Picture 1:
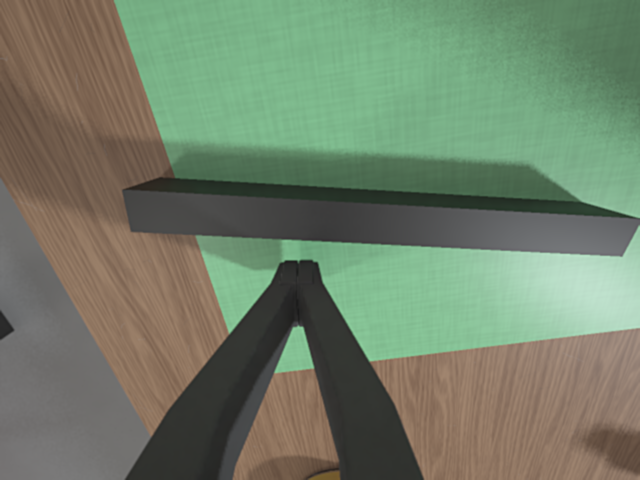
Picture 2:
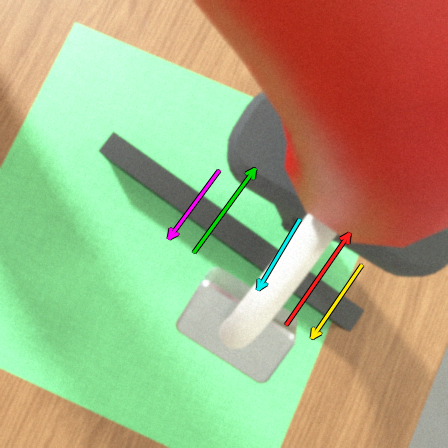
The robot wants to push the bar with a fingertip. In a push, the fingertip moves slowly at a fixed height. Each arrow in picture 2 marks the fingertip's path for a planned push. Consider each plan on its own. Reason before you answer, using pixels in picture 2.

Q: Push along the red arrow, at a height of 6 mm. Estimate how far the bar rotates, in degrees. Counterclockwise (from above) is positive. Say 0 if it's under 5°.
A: Center of mass: (228, 231)
Path: (286, 324) to (349, 234)
Looking along the push, its line passes 79 mm right of the center of mass.
Pushing on the right turns it counterclockwise.
Answer: 32

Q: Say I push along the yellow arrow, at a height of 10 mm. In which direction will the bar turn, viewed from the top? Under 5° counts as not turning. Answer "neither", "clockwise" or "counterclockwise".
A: Center of mass: (228, 231)
Path: (361, 265) to (312, 337)
Looking along the push, its line passes 100 mm left of the center of mass.
Pushing on the left turns it clockwise.
Answer: clockwise
